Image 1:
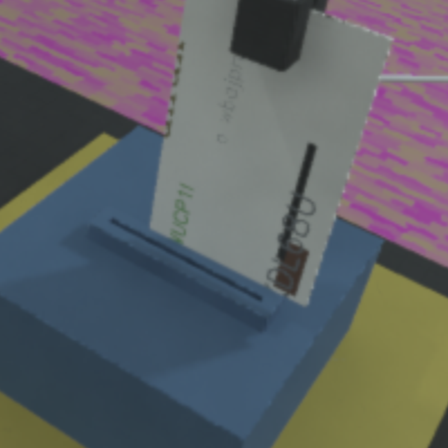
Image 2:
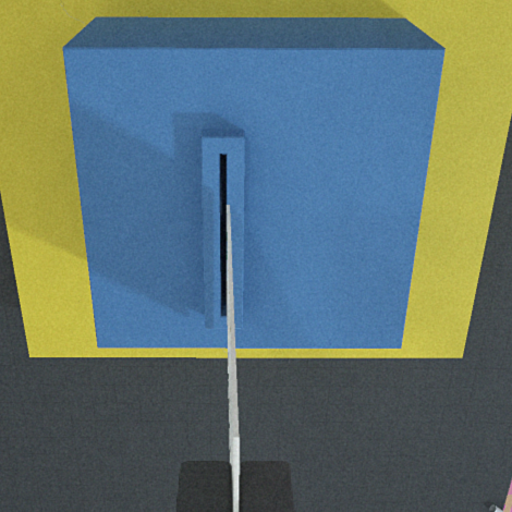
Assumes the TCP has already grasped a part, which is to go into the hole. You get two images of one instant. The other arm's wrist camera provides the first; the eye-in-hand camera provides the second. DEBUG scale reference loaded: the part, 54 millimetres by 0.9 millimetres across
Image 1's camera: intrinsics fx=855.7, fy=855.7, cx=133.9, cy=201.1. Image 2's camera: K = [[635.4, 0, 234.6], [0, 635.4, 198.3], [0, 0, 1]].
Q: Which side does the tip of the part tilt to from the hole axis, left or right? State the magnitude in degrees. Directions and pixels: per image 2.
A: 1 deg left
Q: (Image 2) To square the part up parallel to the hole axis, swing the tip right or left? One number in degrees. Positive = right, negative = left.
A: 1
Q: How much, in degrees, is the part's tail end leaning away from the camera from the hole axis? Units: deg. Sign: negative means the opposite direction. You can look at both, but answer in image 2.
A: -1
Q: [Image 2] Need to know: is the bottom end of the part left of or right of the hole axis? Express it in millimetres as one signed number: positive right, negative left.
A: 1.9
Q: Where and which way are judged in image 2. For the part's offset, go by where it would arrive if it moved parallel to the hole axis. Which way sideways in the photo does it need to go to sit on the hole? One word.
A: left
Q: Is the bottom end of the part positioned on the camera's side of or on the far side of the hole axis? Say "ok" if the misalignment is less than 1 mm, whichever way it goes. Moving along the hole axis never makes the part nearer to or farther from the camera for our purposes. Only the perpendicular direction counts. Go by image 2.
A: Far side
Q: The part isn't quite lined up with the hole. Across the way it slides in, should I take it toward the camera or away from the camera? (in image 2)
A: toward
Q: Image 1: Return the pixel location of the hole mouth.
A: (183, 257)
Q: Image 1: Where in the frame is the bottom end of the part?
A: (225, 265)
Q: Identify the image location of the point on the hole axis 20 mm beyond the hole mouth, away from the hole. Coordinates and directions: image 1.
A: (192, 208)
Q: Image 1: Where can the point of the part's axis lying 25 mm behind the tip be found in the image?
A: (240, 200)
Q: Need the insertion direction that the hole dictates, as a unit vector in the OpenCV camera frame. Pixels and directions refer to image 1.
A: [-0.11, 0.77, 0.63]
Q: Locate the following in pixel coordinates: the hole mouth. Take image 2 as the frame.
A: (223, 240)
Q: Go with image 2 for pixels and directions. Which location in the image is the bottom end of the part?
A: (228, 285)
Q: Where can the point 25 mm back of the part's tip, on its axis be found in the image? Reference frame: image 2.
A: (230, 337)
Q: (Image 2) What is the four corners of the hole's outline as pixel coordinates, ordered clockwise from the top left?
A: (219, 155), (226, 155), (226, 315), (220, 315)
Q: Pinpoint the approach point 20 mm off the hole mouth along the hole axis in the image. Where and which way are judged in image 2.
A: (222, 277)
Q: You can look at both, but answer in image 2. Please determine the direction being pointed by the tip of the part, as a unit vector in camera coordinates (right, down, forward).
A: [-0.02, -0.43, 0.90]
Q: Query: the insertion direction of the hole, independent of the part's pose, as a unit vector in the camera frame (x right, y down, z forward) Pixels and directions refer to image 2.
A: [0.00, -0.44, 0.90]
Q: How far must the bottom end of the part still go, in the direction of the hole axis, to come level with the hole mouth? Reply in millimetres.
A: 3.7 mm
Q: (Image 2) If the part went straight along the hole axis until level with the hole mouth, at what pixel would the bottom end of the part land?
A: (228, 278)
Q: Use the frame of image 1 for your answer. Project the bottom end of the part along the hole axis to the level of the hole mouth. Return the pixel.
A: (223, 274)
